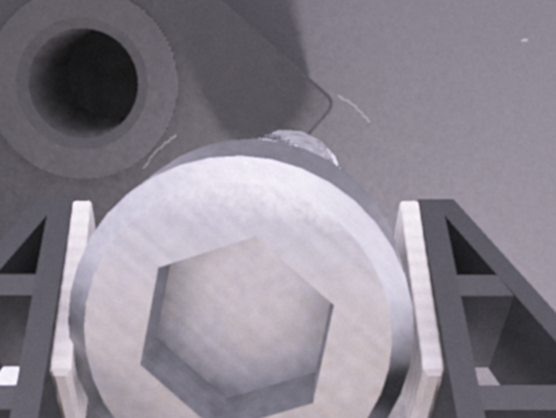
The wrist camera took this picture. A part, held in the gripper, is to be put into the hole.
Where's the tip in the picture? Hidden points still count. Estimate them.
x=287, y=186
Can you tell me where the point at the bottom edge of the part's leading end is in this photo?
x=286, y=238
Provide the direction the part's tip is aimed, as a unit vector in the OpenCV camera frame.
[0.10, -0.14, 0.99]
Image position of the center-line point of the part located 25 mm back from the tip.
x=278, y=211
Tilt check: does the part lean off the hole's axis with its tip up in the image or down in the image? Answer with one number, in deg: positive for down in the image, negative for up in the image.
0
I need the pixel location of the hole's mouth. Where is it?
x=81, y=83
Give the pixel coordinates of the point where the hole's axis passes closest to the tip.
x=62, y=90
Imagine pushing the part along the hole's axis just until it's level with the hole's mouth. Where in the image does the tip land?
x=281, y=169
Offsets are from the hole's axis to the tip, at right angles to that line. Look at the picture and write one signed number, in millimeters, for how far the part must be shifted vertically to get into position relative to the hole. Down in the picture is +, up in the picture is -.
-16 mm
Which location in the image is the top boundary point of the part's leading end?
x=287, y=133
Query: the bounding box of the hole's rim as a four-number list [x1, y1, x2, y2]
[26, 28, 137, 139]
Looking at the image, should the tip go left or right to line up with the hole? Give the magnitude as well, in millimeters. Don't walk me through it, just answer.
38 mm left
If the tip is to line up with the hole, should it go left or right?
left
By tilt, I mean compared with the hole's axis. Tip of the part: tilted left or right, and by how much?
Right by 6°
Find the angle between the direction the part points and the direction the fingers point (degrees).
41
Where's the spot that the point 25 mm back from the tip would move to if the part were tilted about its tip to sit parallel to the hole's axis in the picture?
x=295, y=211
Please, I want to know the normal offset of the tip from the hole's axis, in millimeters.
41
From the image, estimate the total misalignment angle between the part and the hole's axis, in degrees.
6
